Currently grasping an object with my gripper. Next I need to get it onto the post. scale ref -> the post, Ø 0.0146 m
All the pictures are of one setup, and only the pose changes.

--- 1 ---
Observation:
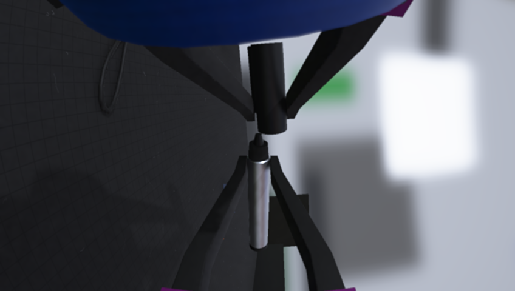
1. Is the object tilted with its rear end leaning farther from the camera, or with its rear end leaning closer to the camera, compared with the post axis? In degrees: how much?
farther, 3°

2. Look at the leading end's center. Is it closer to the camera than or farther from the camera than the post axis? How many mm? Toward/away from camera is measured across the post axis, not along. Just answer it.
closer, 9 mm

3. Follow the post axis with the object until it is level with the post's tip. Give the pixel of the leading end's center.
(272, 139)

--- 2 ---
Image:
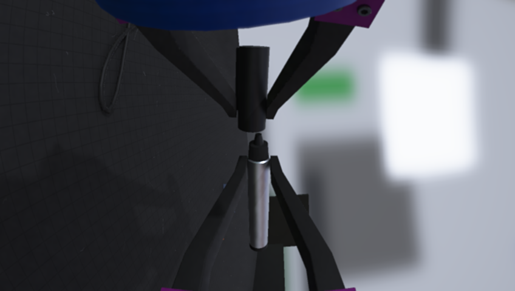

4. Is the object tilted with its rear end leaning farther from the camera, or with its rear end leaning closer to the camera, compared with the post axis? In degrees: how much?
farther, 1°

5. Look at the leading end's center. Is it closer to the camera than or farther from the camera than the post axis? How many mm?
farther, 1 mm

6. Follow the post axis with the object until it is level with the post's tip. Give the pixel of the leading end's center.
(251, 133)

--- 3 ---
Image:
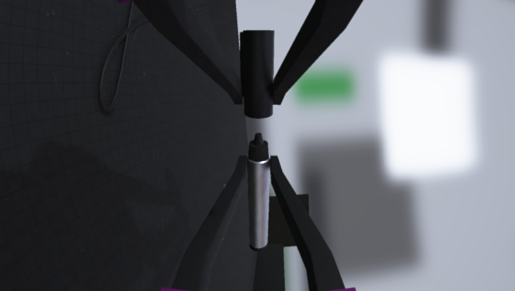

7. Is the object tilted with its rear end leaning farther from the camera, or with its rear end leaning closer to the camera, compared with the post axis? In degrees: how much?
0°

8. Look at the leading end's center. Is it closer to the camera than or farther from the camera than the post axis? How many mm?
0 mm

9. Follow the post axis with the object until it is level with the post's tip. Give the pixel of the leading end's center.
(258, 134)

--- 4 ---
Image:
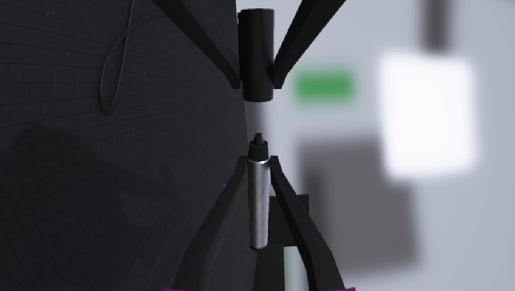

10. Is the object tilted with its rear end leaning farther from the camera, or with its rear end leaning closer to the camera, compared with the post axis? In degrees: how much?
0°

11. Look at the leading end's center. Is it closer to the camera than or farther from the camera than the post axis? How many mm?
closer, 6 mm

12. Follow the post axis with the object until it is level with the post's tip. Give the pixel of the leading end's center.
(258, 137)

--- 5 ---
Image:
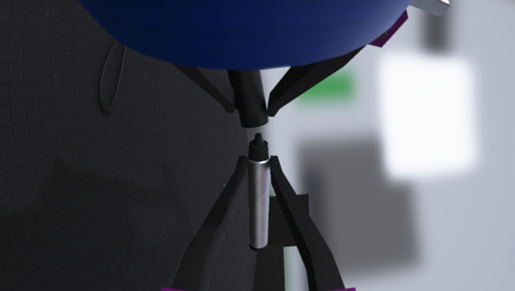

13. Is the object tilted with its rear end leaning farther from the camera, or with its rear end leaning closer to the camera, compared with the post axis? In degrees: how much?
farther, 5°

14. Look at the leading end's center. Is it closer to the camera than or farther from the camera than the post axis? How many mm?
farther, 1 mm

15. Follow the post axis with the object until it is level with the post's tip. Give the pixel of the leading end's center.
(255, 133)

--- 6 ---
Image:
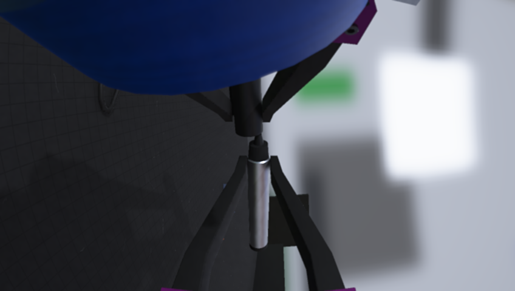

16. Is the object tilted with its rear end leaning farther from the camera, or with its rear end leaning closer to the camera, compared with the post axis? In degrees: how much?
closer, 1°

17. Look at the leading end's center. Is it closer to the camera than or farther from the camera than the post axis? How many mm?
farther, 1 mm

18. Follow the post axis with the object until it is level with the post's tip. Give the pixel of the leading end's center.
(249, 133)

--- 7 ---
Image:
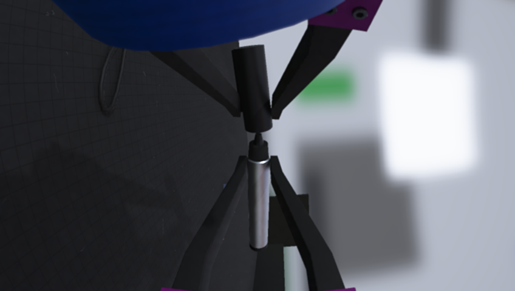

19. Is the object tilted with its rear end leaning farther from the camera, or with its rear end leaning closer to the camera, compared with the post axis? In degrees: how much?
farther, 1°

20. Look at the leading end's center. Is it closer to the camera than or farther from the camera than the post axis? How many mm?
0 mm

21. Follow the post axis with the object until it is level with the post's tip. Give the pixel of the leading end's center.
(258, 134)
